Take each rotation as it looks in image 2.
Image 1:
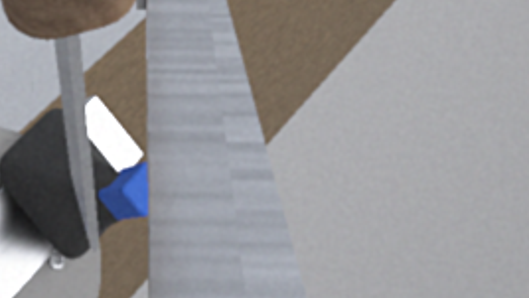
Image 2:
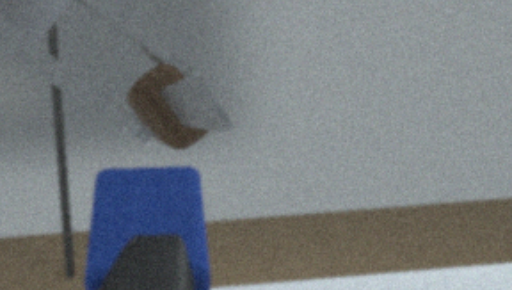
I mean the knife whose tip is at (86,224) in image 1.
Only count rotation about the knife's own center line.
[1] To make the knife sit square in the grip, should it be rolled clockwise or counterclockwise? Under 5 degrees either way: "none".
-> counterclockwise
